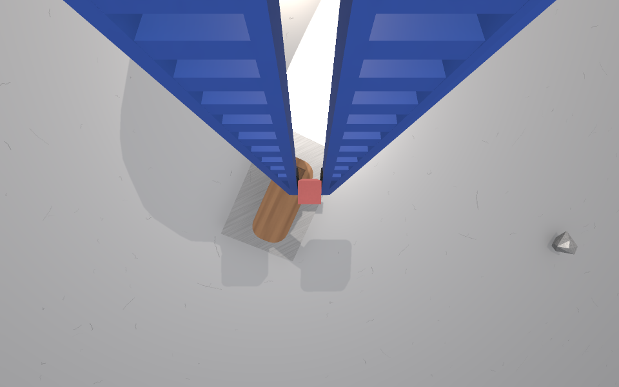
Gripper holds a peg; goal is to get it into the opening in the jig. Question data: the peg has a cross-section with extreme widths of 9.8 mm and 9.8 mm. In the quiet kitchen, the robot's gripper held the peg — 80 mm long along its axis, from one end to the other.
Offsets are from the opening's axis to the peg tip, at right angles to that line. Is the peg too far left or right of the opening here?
right

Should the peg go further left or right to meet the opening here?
left

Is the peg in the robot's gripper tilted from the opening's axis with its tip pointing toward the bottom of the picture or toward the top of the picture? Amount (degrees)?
3.2° down

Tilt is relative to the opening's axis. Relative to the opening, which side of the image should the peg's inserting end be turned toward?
Left

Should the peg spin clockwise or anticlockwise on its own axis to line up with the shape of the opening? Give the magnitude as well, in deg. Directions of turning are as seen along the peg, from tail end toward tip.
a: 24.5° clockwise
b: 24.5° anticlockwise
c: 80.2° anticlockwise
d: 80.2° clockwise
a

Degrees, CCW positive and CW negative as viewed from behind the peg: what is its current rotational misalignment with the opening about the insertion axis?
24.5°

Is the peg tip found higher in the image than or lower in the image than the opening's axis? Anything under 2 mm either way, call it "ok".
Lower

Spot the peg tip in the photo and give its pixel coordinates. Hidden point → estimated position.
(309, 185)

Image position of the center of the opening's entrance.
(295, 174)

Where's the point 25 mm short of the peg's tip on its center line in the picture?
(309, 186)

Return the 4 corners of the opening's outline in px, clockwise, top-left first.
(292, 164), (305, 170), (299, 184), (285, 178)

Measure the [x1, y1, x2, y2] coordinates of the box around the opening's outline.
[285, 164, 305, 184]

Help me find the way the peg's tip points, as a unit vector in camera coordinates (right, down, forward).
[0.00, -0.07, 1.00]

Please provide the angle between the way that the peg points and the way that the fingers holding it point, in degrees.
23.2

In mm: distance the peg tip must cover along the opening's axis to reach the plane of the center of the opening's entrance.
Unclear when looking along the axis: about 0 to 13 mm. A look from the side would settle it.

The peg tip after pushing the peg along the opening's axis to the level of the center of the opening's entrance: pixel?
(309, 184)
